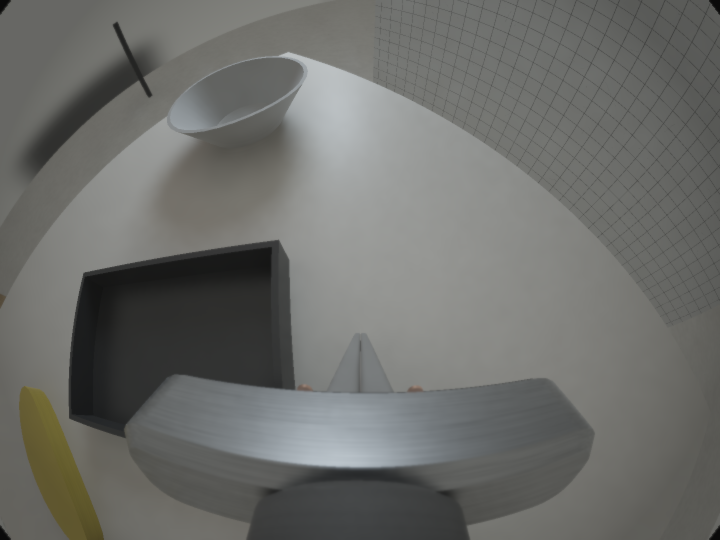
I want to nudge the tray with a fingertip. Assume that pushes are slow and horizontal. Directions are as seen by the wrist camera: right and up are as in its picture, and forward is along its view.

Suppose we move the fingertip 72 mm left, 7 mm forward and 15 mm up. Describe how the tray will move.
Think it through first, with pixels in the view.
The push goes from (360, 340) to (233, 306).
In the view, it goes mostly left.
The center of mass is at (161, 351). Projected to the push's height, it's at (155, 350).
The push's line passes above the center of mass.
Pushing left, above the center of mass, turns it counterclockwise.
Answer: It slides, and turns counterclockwise by about 5° (seen from above).

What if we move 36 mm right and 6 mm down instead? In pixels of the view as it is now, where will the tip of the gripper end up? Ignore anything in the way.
(429, 349)

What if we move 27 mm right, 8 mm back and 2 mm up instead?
(416, 338)
